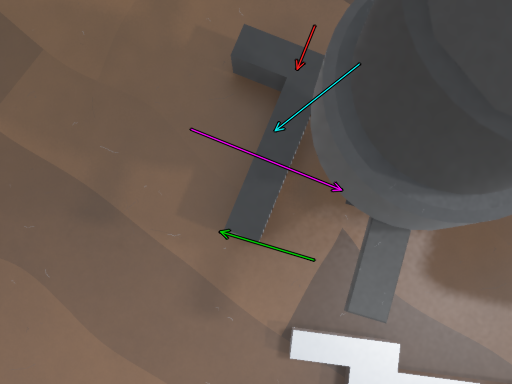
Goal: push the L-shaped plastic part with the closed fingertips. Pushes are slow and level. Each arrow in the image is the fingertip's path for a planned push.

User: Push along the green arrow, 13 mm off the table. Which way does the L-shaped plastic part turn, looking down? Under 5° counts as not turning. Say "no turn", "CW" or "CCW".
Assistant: CW
